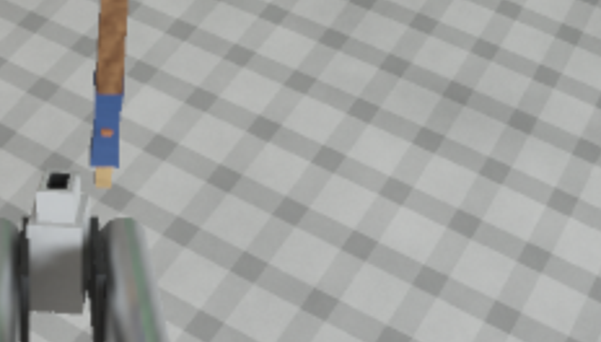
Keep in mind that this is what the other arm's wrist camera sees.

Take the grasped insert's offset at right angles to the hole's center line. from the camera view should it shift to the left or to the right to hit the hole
to the left
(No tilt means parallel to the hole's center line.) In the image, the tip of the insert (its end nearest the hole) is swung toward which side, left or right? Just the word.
left
